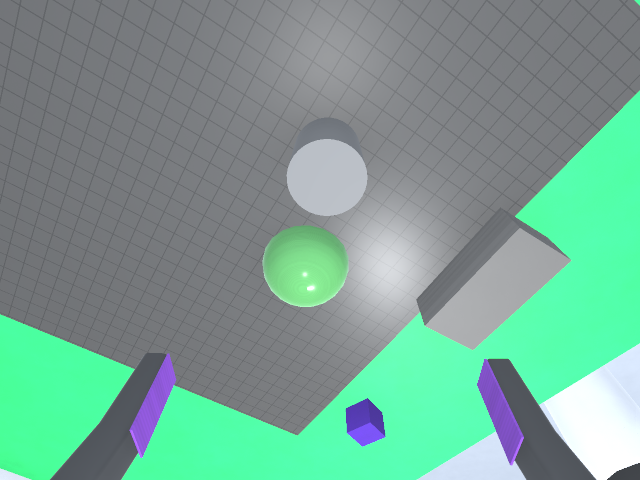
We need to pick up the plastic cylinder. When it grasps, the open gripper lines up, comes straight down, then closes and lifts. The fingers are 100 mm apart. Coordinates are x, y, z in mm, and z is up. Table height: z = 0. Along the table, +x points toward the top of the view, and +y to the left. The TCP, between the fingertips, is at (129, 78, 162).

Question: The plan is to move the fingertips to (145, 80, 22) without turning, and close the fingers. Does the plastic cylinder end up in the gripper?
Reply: Yes.

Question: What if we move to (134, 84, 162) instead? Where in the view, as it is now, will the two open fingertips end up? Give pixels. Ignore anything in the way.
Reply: (152, 355) and (465, 360)

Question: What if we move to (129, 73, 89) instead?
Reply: (236, 252) and (440, 254)

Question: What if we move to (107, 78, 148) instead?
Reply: (196, 380) and (456, 385)

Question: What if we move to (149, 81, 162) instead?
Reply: (149, 320) and (482, 324)
